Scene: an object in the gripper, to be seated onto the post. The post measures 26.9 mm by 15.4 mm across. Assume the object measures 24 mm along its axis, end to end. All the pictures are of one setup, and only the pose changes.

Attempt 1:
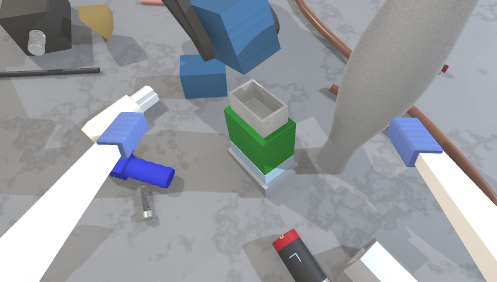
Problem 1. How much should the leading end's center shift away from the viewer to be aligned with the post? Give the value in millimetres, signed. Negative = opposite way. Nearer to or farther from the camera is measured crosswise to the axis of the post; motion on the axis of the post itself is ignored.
-3.1

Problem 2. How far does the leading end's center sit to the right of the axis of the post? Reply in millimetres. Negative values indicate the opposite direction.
-4.8

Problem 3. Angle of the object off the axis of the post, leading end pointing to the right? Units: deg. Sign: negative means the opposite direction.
13

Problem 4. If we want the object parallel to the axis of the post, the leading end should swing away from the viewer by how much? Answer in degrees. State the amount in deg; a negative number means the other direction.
5

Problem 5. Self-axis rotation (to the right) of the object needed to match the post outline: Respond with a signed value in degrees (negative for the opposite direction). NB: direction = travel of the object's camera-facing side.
1
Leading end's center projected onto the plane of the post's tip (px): (246, 95)
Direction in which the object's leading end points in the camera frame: [0.31, 0.64, 0.70]

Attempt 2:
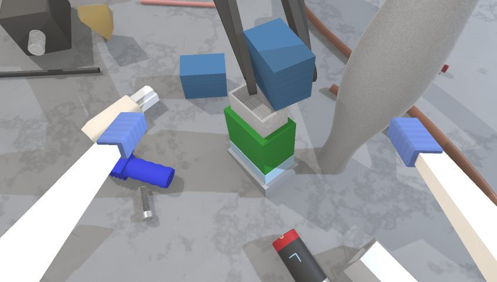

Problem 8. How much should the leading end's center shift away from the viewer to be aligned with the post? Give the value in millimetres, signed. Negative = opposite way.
-8.4

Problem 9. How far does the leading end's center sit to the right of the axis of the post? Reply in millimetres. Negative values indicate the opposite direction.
10.4

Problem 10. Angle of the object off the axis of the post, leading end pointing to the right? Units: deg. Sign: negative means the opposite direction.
1

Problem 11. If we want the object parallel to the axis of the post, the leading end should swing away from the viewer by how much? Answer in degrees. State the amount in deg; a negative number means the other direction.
-5

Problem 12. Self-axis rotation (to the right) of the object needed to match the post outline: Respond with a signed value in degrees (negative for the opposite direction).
14
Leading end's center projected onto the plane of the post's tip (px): (278, 86)
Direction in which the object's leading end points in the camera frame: [0.10, 0.54, 0.83]

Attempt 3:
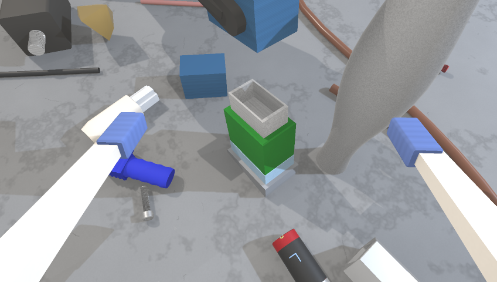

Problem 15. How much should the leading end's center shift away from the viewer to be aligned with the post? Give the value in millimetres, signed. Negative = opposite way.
0.0

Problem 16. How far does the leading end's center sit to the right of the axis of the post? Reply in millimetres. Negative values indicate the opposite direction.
0.0

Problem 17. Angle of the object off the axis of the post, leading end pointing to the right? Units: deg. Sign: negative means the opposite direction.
0

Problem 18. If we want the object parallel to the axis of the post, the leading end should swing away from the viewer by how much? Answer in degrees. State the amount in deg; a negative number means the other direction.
0

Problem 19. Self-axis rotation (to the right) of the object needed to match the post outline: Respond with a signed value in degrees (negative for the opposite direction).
0
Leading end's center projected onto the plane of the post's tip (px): (257, 99)
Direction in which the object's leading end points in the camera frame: [0.08, 0.62, 0.78]

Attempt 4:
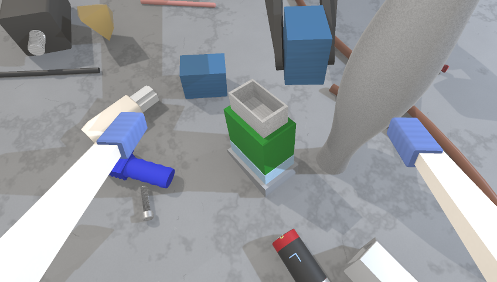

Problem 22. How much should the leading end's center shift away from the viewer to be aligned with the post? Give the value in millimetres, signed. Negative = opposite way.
-22.3

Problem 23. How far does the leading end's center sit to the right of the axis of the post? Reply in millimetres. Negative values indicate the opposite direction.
21.8

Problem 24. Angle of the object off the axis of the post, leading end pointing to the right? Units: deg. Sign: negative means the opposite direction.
-2

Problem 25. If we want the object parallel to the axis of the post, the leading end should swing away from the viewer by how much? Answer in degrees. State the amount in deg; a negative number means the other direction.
2

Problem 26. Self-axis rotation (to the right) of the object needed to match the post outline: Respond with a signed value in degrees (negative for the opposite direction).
40
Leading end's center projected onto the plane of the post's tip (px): (301, 68)
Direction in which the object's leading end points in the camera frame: [0.05, 0.64, 0.77]

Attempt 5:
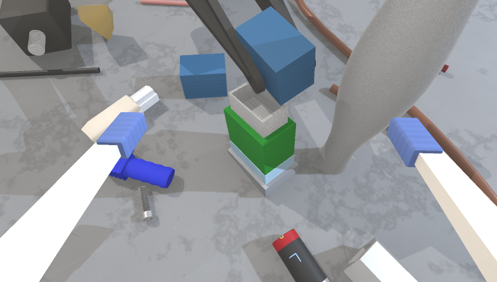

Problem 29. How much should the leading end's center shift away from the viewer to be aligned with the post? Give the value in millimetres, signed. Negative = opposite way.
-8.7

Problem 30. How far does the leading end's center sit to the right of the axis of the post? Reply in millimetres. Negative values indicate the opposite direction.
10.5

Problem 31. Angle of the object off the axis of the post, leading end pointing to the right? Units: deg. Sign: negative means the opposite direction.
6

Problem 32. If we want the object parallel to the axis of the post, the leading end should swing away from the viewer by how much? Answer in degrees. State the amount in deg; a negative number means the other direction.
-13

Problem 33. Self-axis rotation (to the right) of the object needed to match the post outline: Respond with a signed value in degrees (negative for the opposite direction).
7
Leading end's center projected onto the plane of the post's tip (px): (278, 85)
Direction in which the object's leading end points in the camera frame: [0.18, 0.41, 0.89]

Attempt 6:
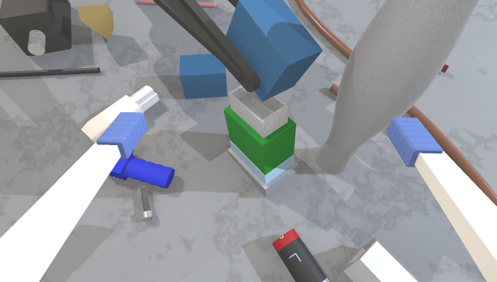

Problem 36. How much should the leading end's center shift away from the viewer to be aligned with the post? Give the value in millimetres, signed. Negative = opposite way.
-1.3

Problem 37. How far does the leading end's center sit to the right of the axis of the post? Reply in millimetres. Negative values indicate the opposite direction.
1.6

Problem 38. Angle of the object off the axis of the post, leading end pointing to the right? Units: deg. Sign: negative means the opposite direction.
-23

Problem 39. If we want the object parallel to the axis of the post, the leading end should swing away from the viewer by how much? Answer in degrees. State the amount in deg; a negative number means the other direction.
-15

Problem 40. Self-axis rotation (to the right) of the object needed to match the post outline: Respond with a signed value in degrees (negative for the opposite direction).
0
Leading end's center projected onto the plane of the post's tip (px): (260, 97)
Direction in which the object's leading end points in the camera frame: [-0.32, 0.40, 0.86]

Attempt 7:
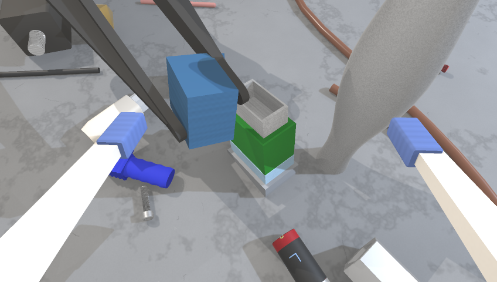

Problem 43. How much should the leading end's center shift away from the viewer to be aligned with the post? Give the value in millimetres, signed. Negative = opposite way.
13.0

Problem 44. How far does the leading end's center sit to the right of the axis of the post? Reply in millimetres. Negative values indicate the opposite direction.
-27.4

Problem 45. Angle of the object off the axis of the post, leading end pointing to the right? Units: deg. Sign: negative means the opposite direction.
-13

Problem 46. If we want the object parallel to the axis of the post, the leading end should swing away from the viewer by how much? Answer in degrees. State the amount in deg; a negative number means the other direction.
8

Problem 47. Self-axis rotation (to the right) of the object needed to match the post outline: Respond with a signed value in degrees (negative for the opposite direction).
13
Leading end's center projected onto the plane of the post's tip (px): (202, 129)
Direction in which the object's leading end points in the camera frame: [-0.11, 0.74, 0.67]
